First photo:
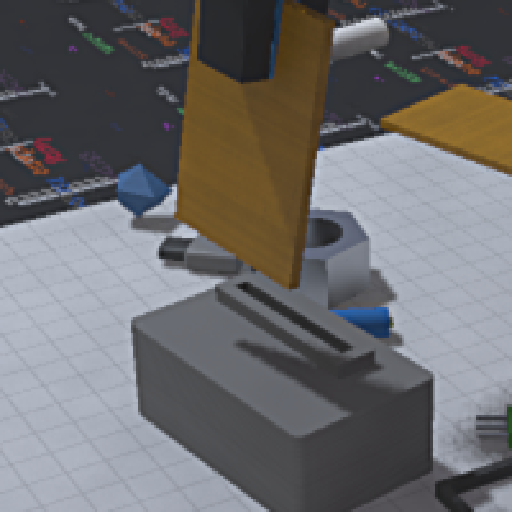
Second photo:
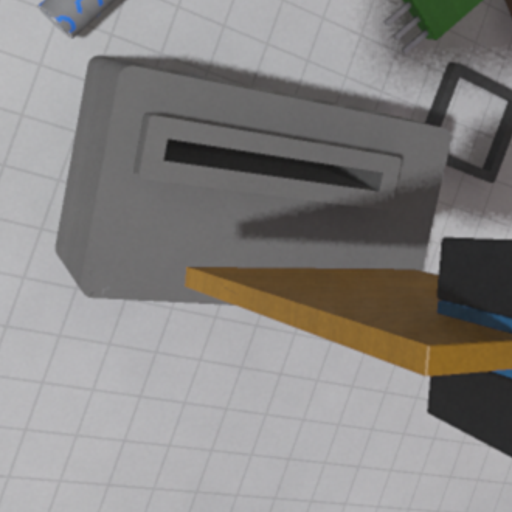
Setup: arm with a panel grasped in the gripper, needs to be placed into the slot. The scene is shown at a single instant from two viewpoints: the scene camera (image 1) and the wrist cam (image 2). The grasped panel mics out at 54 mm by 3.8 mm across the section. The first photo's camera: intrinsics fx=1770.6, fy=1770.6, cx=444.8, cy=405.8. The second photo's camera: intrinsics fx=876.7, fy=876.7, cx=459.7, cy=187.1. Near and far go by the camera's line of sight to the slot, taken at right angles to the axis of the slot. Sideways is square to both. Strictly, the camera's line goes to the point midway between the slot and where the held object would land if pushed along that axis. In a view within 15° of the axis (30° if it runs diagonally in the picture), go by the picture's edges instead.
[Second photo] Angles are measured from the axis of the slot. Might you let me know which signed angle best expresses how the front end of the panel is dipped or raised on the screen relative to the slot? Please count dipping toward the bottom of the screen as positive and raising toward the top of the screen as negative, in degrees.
+9°
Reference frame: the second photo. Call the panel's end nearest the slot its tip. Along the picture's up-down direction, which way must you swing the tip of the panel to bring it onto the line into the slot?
Upward
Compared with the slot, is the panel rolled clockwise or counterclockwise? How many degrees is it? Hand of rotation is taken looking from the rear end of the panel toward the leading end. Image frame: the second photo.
3° counterclockwise
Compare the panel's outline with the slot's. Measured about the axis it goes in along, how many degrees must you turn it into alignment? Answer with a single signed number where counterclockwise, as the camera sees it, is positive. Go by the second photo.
-3 degrees
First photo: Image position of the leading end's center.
(234, 252)
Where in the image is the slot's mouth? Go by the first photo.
(292, 315)
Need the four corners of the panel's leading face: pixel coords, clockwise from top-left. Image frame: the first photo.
(174, 218), (184, 215), (299, 288), (288, 291)
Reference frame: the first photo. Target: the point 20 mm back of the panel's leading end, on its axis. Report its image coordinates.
(242, 189)
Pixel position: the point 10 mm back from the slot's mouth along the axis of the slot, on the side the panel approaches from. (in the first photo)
(291, 287)
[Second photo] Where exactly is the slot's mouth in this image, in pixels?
(281, 167)
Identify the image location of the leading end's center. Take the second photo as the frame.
(308, 276)
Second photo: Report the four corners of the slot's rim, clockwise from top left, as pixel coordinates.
(167, 138), (383, 172), (379, 191), (163, 160)
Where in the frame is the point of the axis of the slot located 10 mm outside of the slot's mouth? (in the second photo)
(298, 174)
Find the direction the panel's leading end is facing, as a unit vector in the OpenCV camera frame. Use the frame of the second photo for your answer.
[-0.62, -0.05, 0.78]
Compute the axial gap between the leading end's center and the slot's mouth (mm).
28.0
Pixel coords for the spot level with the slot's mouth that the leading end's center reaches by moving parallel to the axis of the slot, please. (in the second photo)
(261, 244)
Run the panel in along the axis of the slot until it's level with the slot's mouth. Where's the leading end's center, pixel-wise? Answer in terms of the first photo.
(239, 334)
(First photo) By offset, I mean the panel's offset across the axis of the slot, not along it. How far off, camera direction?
10.0 mm too close to the camera.
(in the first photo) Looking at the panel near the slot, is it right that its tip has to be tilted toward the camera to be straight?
No
